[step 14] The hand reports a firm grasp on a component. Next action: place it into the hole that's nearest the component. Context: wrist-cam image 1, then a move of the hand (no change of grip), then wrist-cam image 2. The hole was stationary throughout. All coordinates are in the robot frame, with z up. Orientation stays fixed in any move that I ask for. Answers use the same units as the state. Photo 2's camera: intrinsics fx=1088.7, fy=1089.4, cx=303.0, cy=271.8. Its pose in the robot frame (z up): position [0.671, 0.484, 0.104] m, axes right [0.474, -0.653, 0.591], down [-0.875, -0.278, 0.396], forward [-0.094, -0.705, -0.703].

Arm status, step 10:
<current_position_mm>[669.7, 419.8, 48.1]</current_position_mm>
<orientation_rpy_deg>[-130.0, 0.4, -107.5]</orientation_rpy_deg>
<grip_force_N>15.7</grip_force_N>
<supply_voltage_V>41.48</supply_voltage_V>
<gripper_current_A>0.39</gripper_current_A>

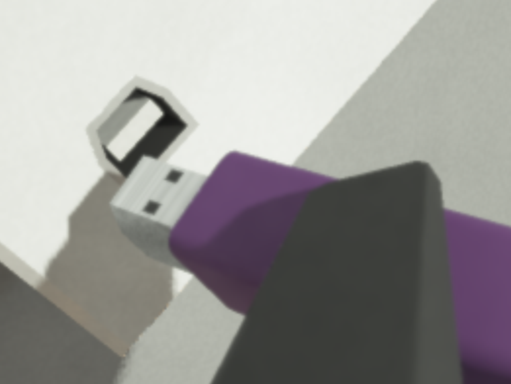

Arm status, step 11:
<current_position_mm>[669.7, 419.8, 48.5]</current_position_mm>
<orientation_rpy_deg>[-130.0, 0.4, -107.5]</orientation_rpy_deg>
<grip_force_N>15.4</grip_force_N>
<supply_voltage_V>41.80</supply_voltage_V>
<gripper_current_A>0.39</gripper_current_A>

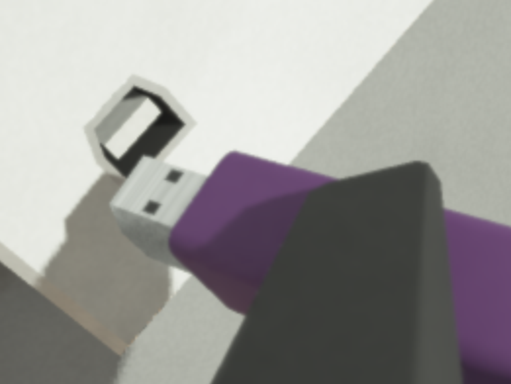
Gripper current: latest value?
0.39 A
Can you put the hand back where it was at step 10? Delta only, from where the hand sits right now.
[0.0, 0.0, -0.4]
